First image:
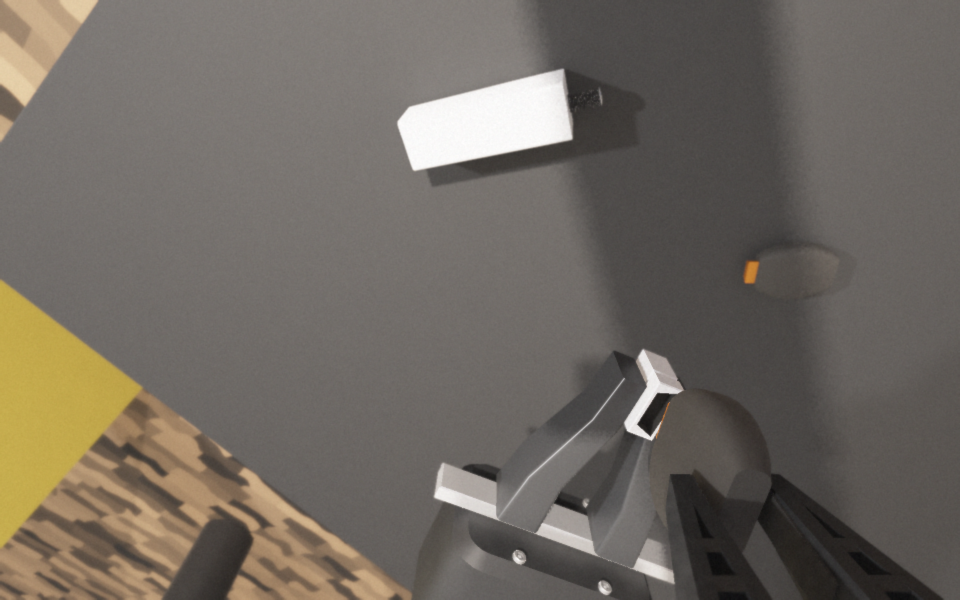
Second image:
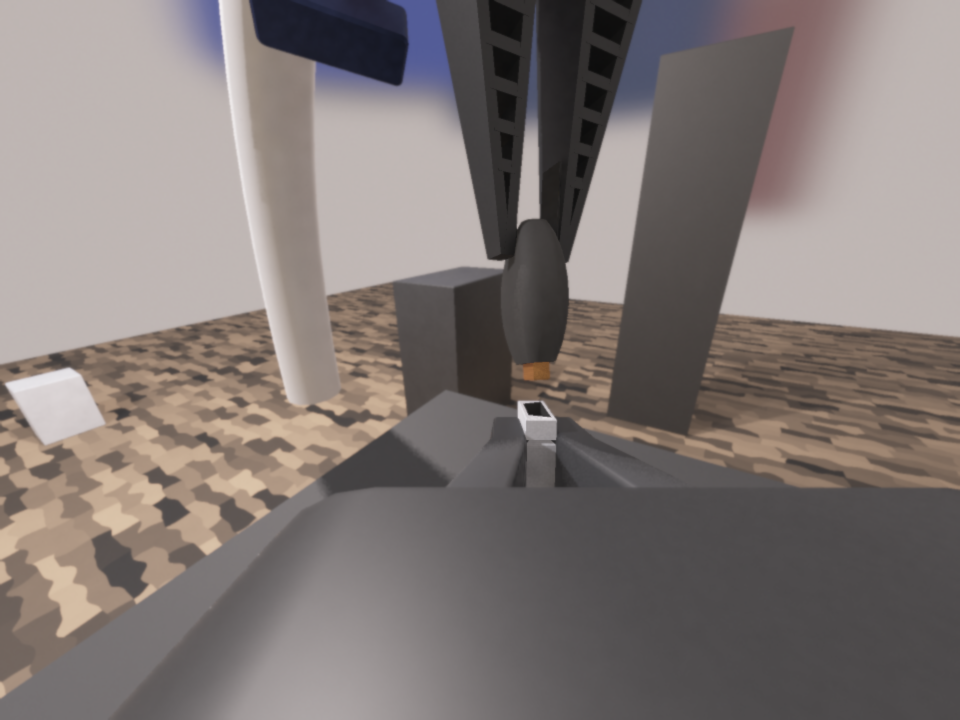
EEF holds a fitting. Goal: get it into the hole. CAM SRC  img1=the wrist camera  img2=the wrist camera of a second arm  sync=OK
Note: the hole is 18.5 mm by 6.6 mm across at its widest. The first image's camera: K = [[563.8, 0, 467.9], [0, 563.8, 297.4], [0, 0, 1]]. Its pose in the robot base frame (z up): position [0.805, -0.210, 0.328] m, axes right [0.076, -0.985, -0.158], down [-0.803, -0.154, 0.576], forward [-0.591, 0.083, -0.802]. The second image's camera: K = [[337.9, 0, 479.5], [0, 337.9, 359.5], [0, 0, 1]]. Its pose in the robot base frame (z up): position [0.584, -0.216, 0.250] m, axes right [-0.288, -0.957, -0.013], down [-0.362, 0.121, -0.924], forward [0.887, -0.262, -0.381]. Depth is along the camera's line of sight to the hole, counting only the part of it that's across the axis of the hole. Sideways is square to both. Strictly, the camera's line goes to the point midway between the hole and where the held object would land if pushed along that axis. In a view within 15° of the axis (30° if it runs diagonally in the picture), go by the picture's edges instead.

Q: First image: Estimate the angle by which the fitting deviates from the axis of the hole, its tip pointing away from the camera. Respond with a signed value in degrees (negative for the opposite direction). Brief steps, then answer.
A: If it were straight, the fitting would be seen about 38° from end-on
It's seen about 29° from end-on
Its rear end leans 38 - 29 = 9° toward the camera, so its tip points away from the camera
Answer: 9
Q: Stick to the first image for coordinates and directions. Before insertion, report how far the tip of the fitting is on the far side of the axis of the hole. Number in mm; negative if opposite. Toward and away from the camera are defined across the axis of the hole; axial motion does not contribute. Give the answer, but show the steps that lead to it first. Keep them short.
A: The first image: tip at [669, 421], hole at [655, 412]
The second image: tip at [535, 379], hole at [535, 408]
Let g be the gap along the axis, d the offset away from the first image's camera, and s the offset to the right in the first image
s ≈ 2.5 mm
In the first image it looks 3.9 mm out along the axis: 0.6 g + 0.8 d - 0.01 s = 3.9
In the second image it looks 9.5 mm out along the axis: 0.96 g - 0.14 d + 0.24 s = 9.5
Solving: g = 9.0 mm, d = -1.8 mm
Answer: -1.8
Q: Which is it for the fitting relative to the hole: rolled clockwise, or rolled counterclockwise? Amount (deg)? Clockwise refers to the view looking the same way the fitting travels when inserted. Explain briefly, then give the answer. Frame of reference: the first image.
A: Across its tip, its midline runs from [661, 442] to [676, 400]
Matched to the hole, that would run from [658, 441] to [679, 401]
So it's rolled about 8° counterclockwise
Answer: Counterclockwise, 8 deg
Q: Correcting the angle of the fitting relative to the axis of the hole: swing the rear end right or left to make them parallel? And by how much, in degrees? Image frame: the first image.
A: Left, 6 deg
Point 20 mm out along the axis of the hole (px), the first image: [673, 451]
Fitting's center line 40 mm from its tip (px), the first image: [722, 491]
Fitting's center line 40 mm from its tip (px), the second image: [528, 260]
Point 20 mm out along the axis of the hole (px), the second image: [537, 347]
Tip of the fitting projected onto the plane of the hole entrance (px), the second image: [534, 406]
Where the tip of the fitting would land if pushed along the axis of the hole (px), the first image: [661, 405]
